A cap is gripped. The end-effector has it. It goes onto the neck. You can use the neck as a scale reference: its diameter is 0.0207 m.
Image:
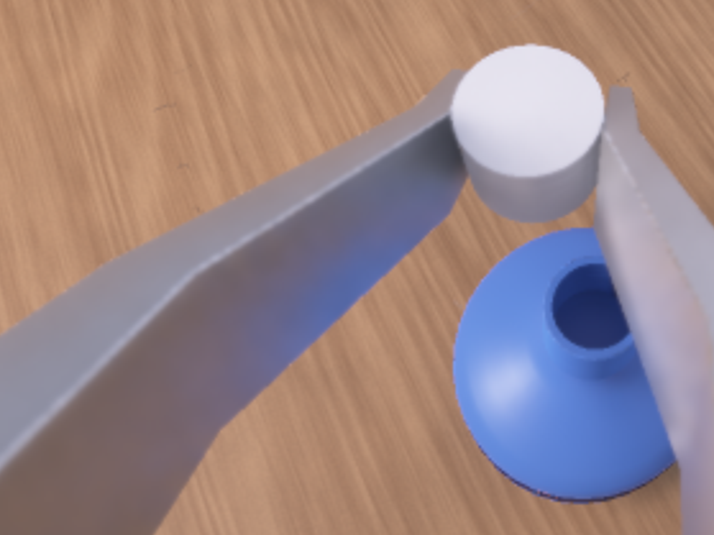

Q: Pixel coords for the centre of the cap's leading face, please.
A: (535, 161)
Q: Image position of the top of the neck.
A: (595, 305)
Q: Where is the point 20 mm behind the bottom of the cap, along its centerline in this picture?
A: (528, 108)
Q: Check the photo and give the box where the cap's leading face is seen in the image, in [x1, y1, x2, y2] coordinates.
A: [469, 105, 601, 223]
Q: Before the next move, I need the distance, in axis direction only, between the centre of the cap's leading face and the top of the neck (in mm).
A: 20.1 mm
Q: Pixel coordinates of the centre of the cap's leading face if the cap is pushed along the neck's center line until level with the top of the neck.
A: (537, 206)
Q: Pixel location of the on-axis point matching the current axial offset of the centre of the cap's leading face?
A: (601, 270)
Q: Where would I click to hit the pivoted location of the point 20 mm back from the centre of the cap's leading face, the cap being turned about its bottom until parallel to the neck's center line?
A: (533, 105)
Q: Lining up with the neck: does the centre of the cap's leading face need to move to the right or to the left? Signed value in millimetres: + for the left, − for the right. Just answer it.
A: -12.3
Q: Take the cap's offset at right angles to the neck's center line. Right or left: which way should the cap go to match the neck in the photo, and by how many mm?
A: Right, 12.3 mm
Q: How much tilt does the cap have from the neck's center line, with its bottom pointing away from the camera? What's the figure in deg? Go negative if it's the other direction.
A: 2.1
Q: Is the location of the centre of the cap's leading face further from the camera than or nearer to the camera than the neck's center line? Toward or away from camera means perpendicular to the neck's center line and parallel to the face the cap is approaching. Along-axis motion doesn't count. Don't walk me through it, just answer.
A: further
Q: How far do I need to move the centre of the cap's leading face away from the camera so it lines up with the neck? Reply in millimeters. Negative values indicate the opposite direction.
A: -20.5
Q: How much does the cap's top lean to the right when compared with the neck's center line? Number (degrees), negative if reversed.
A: -2.0
